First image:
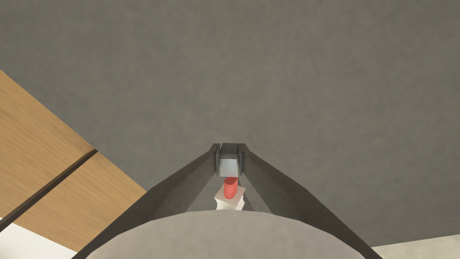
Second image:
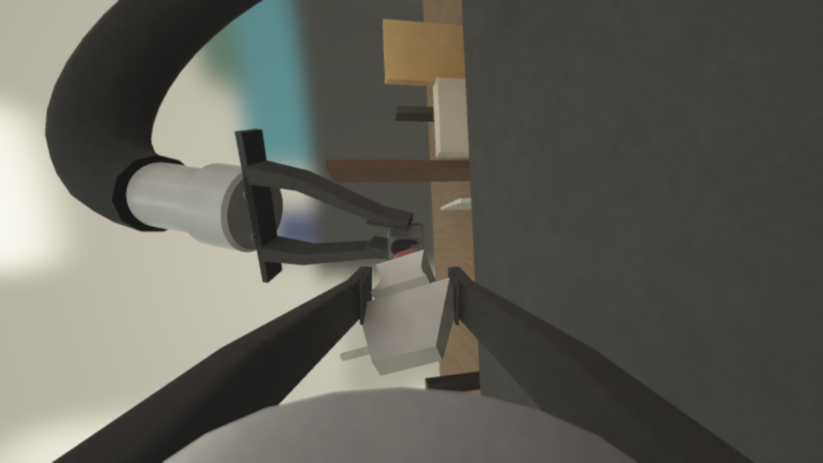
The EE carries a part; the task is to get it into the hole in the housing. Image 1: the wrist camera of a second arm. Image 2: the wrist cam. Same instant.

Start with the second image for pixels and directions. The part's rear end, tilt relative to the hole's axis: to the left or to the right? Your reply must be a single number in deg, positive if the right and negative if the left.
1

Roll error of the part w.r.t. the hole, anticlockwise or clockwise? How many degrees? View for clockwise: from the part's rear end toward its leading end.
20 deg anticlockwise

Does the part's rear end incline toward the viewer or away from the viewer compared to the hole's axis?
Away

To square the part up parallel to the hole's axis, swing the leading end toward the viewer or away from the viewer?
Away

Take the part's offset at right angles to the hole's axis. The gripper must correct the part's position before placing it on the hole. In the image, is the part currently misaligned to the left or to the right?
To the right

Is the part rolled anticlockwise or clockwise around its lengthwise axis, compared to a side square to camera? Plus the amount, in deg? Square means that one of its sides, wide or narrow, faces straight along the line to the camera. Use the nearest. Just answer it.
20 deg anticlockwise

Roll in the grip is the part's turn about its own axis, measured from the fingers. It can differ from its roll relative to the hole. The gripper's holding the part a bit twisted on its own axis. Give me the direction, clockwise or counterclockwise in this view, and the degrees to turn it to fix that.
Clockwise, 20°

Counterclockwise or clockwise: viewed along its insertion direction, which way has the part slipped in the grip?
It has slipped counterclockwise in the grip.
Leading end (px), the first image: (231,179)
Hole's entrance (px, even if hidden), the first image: (229,169)
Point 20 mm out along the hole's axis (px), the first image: (230,185)
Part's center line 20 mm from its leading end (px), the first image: (230,193)
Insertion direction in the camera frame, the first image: [-0.02, -0.93, -0.37]
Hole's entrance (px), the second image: (405,248)
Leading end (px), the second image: (407,257)
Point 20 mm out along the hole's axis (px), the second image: (405,264)
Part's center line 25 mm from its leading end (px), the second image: (407,283)
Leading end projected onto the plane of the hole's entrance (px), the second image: (408,247)
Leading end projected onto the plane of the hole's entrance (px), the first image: (230,168)
